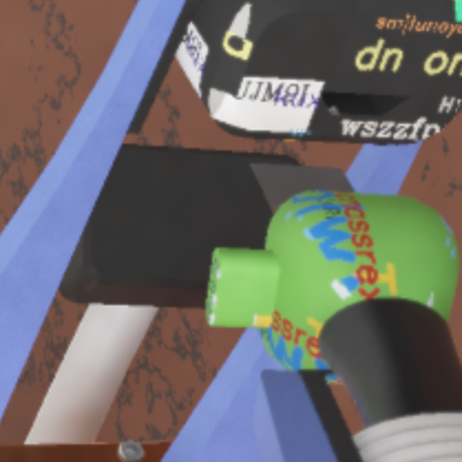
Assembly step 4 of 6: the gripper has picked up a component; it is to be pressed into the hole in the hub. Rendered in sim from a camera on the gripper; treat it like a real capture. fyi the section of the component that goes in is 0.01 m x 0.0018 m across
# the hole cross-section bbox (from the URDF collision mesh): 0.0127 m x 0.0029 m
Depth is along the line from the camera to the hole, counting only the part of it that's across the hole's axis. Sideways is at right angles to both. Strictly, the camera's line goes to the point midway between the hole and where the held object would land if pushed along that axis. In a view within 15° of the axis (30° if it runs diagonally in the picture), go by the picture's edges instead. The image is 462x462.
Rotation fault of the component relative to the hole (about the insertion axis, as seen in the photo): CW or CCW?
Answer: CCW

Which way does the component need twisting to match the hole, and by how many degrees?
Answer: Clockwise, 5.9°

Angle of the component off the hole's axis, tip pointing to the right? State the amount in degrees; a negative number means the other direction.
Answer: 0.8

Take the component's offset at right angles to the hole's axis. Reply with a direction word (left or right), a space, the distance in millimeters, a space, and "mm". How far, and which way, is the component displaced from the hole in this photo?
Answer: left 10 mm

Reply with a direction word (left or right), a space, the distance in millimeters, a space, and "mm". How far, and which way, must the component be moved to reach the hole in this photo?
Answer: right 10 mm

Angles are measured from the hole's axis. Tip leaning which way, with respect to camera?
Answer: Away from the camera.

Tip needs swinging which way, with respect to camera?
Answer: Toward the camera.

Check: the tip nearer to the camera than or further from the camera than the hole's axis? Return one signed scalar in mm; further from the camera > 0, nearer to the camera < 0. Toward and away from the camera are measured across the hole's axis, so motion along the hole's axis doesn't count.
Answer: -15

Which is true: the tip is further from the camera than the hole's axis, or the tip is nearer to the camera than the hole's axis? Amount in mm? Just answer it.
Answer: nearer, 15 mm

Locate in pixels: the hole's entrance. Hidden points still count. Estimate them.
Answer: [360, 104]

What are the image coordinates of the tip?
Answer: [293, 172]

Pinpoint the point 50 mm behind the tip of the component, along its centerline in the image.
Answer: [417, 401]

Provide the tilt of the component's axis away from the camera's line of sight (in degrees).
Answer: 24.5°

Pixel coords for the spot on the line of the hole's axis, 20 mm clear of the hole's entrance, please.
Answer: [431, 202]

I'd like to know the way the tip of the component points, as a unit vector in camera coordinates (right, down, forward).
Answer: [-0.07, -0.45, 0.89]

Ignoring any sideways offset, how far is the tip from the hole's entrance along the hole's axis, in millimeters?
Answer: 20 mm

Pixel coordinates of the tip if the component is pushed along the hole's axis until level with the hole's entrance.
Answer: [232, 75]
